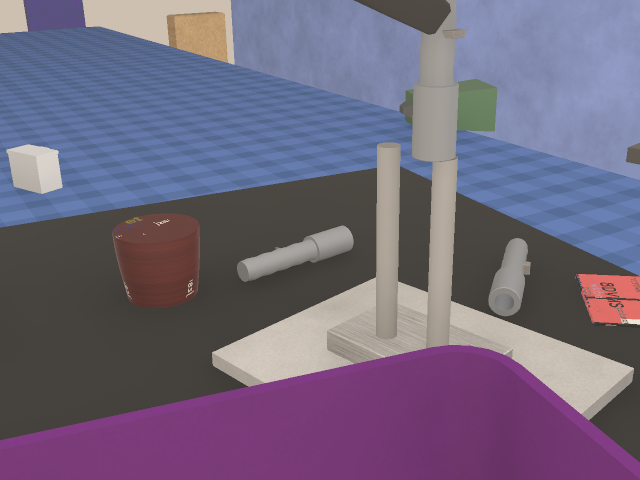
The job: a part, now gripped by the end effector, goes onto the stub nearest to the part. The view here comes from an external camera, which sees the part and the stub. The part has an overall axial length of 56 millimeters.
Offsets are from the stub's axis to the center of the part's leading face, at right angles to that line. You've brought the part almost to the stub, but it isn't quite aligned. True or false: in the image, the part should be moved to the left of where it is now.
False
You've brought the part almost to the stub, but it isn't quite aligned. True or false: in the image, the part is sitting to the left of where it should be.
True
